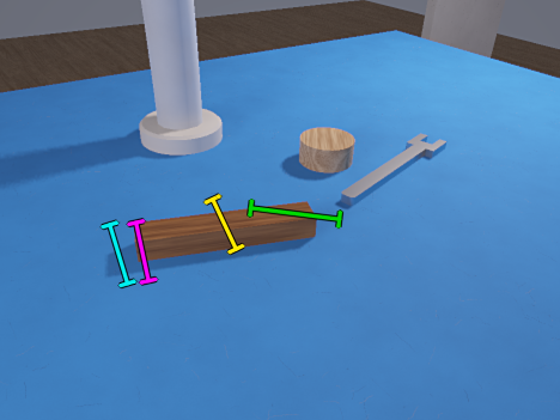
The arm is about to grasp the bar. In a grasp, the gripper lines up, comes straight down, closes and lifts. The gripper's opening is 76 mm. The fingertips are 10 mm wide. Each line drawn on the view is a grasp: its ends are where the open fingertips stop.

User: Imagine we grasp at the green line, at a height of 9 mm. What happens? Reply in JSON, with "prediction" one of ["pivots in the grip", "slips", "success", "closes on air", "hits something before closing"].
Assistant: {"prediction": "slips"}
